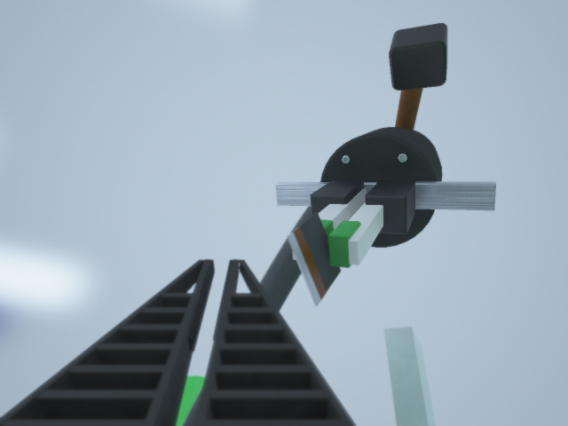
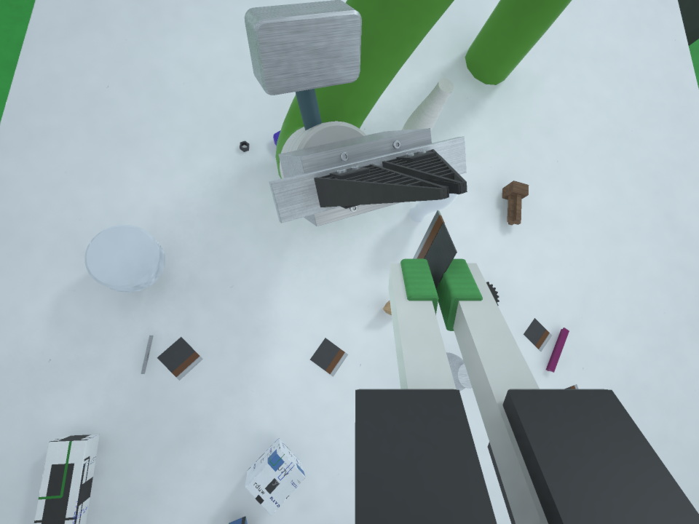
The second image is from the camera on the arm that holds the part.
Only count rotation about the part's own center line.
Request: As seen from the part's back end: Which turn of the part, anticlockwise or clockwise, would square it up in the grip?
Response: Anticlockwise
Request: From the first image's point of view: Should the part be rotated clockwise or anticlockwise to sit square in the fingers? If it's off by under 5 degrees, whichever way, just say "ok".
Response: Clockwise
